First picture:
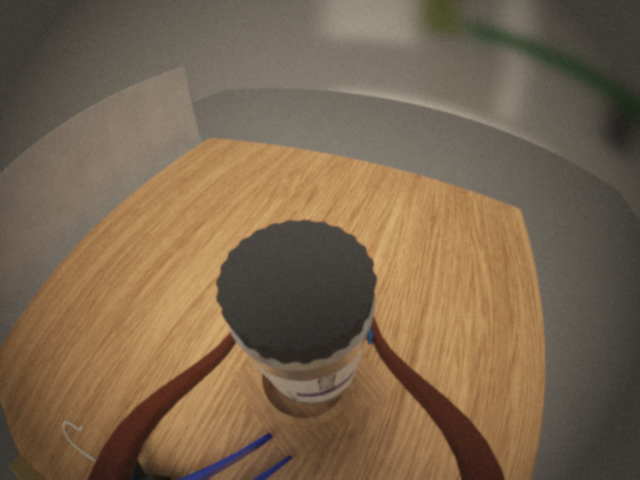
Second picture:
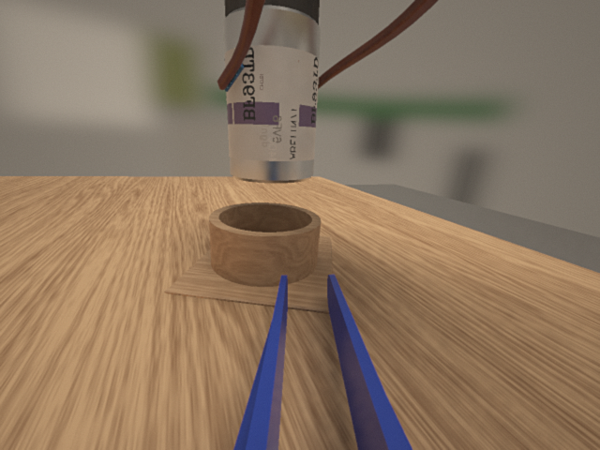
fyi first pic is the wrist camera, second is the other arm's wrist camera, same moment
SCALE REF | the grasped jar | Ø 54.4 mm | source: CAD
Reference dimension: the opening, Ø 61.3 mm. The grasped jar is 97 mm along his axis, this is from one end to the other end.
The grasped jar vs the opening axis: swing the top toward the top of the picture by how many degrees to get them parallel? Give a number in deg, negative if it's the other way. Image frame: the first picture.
-1
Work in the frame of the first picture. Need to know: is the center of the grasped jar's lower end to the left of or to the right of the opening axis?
right
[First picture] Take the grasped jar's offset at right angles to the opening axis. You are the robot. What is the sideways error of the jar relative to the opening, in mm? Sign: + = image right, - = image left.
+7 mm
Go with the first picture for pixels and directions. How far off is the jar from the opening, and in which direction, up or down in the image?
3 mm up
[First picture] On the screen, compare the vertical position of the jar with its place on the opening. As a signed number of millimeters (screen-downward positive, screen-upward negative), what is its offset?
-3 mm
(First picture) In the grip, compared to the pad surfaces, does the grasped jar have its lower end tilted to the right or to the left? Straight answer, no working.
right
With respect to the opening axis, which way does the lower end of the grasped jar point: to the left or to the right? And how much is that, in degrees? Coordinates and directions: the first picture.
1° right
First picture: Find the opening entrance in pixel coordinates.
[303, 377]
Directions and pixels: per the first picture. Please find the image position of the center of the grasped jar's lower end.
[312, 364]
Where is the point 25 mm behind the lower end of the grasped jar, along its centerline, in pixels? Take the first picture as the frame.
[309, 351]
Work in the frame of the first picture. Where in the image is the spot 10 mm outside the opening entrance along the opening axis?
[302, 374]
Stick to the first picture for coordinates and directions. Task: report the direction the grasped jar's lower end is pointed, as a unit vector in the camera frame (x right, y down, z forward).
[0.04, 0.70, 0.71]
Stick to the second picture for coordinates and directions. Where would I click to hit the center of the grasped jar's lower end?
[272, 176]
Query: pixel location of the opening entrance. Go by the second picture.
[266, 216]
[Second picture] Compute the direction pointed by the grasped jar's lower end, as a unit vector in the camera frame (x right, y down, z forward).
[-0.03, 0.95, 0.31]
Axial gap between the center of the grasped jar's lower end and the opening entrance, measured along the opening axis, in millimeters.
25 mm
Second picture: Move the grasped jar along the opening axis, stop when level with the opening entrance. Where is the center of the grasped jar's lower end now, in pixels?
[271, 213]
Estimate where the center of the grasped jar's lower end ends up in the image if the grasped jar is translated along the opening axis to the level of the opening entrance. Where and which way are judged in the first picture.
[313, 373]
